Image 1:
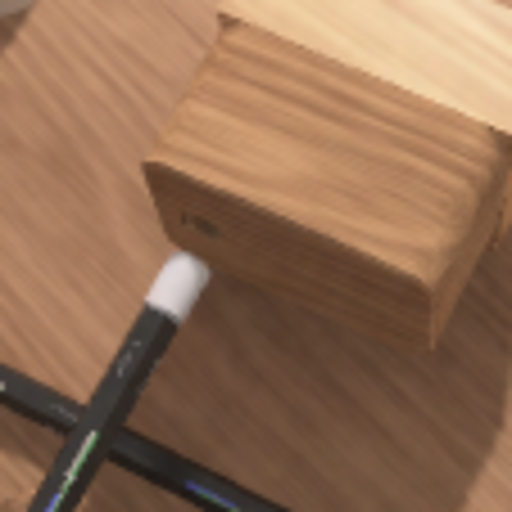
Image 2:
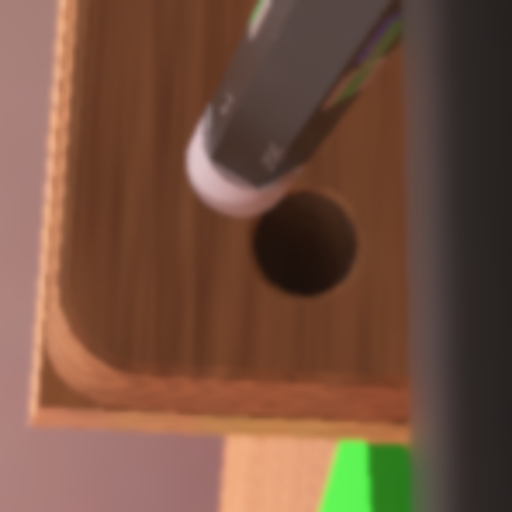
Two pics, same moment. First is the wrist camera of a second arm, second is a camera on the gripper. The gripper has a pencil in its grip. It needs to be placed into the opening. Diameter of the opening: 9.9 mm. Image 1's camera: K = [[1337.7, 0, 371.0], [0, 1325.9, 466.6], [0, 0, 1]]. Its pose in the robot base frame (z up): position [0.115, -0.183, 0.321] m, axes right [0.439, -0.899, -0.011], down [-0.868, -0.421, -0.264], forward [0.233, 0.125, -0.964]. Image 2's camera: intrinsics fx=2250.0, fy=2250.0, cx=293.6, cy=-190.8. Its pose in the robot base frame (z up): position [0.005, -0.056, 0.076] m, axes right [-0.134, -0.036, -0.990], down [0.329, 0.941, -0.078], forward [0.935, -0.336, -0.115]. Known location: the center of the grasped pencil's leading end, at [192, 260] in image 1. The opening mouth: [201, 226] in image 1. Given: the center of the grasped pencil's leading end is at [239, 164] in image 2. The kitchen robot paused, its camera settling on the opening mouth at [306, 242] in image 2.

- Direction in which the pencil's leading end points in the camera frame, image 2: [-0.13, 0.33, 0.93]
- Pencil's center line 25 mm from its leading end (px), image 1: [137, 358]
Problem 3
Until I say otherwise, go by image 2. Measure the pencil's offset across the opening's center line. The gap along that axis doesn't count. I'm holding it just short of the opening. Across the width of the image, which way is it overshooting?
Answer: To the left.
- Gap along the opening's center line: 10.7 mm
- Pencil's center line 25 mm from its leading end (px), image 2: [274, 107]
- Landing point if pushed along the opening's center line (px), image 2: [226, 185]
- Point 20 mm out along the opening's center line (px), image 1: [158, 300]
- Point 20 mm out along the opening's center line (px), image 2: [339, 207]
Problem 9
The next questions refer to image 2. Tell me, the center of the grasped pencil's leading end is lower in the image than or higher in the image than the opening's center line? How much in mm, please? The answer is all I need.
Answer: Higher, 5.1 mm
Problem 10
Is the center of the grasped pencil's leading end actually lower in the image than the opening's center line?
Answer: No
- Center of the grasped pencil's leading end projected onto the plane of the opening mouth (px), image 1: [216, 219]
